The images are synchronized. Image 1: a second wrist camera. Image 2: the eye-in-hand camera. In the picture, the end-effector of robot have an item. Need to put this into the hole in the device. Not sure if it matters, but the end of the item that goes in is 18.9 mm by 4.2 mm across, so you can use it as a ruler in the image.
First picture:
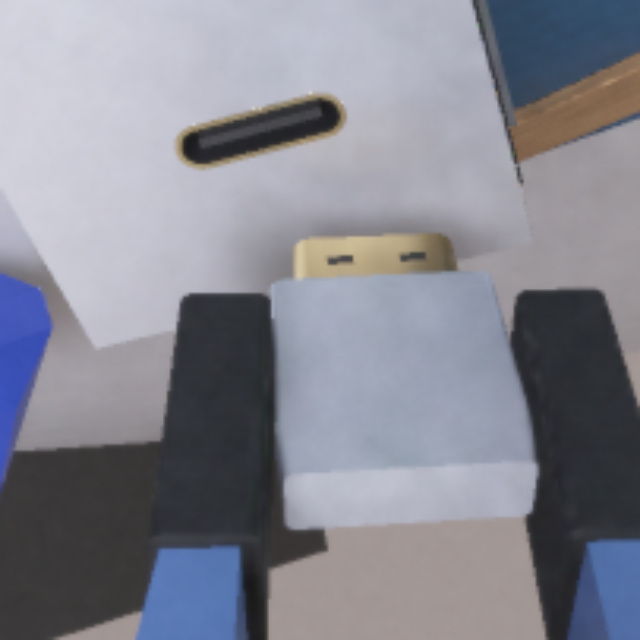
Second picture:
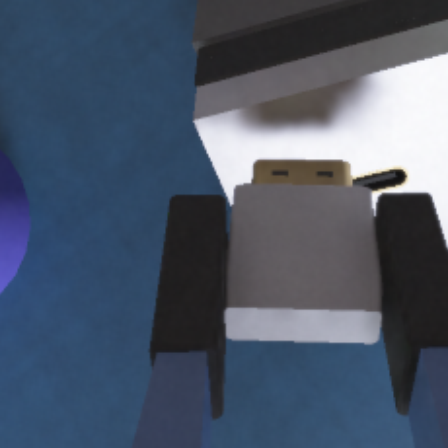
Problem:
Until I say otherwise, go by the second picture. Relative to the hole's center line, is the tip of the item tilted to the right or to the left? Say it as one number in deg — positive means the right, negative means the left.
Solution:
3
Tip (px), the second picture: (301, 166)
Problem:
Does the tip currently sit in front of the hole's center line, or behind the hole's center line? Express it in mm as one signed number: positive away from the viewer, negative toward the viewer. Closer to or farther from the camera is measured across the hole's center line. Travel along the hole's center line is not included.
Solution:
-13.5
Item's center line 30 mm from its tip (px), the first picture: (401, 436)
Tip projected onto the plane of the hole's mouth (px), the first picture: (369, 209)
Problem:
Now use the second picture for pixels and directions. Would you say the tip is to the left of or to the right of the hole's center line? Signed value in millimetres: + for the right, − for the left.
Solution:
-11.1
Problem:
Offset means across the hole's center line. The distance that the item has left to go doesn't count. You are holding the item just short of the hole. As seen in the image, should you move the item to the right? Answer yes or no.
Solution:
Yes
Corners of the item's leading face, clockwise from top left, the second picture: (253, 157), (351, 159), (350, 176), (253, 173)
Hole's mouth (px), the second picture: (360, 185)
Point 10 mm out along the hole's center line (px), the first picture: (256, 181)
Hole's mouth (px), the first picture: (259, 131)
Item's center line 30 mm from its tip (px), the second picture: (302, 288)
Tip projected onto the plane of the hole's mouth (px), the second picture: (299, 142)
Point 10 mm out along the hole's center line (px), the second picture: (366, 218)
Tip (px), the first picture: (372, 248)
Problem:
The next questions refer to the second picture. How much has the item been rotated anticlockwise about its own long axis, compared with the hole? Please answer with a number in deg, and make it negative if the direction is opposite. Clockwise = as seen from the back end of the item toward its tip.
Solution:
-17
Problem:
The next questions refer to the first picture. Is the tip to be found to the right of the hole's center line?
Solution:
Yes
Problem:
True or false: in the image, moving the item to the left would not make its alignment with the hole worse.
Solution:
True
